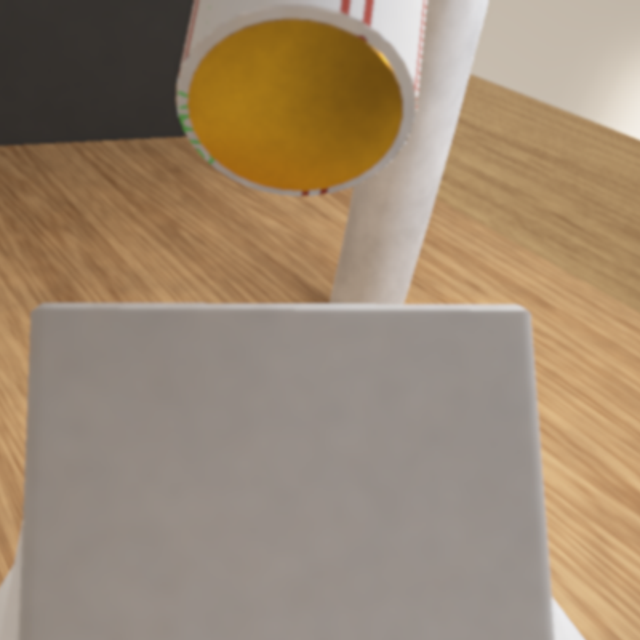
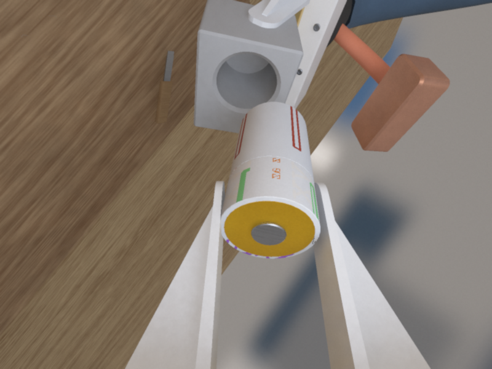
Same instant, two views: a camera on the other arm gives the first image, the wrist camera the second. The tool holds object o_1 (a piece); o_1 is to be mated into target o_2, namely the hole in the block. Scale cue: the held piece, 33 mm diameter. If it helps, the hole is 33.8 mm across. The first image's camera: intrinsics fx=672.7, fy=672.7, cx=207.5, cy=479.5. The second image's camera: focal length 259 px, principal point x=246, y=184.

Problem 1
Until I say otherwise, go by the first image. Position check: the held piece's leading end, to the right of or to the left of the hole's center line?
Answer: left

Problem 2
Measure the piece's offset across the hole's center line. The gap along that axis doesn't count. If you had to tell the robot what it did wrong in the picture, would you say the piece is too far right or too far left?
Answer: I'd say it's too far left.

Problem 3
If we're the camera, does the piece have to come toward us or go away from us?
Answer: away from us

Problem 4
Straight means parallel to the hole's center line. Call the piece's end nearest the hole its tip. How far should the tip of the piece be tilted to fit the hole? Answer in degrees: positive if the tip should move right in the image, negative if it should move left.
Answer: +8°

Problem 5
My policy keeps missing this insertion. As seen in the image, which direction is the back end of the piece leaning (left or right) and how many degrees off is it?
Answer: Right, 8 degrees

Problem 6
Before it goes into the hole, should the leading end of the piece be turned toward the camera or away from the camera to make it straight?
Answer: away

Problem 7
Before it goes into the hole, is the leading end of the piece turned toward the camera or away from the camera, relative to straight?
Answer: toward
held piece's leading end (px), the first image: x=292, y=118
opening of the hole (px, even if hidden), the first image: x=303, y=366
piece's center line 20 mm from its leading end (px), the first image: x=309, y=6
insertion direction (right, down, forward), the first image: [0.00, 0.99, -0.14]
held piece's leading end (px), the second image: x=272, y=132
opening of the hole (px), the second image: x=246, y=85
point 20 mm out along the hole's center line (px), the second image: x=245, y=108
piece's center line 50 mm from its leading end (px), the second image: x=269, y=207
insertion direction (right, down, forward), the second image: [0.02, -0.80, 0.59]
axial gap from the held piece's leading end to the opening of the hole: 30.9 mm
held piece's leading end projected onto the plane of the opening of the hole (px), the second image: x=270, y=95
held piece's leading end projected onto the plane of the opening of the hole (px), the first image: x=297, y=331

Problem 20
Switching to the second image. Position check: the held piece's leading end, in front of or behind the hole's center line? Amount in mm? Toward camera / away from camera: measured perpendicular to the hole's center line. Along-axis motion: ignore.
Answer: behind, 6.6 mm
